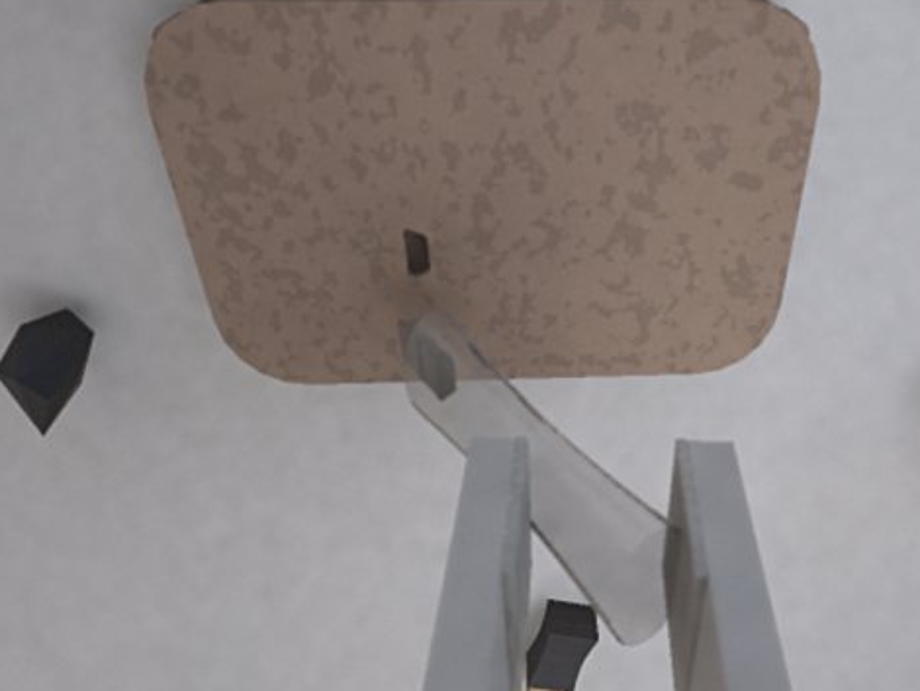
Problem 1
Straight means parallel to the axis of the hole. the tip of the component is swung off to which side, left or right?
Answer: left
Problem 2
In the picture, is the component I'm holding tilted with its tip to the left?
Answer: Yes
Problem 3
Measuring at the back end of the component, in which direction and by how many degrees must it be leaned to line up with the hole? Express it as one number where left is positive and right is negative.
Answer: +30°
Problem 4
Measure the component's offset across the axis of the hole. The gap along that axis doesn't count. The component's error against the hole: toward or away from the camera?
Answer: Away
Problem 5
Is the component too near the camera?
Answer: No
